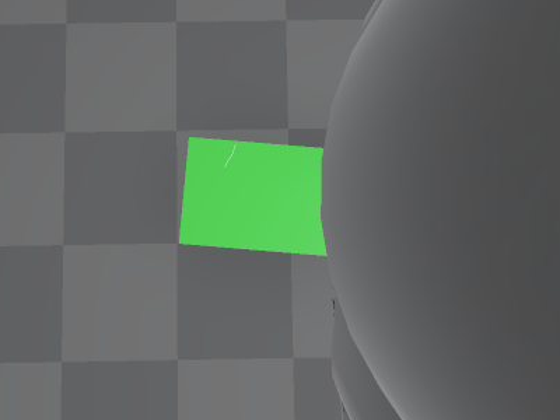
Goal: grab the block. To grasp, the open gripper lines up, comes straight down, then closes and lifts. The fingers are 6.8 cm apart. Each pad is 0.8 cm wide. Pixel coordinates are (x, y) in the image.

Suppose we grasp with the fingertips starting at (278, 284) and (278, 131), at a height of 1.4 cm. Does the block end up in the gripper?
Yes
